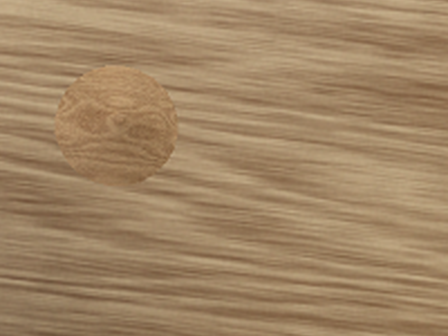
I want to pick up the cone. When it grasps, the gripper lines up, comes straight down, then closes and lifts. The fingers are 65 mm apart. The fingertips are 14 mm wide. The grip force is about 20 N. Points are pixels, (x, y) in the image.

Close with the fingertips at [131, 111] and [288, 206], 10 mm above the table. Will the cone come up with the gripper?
No
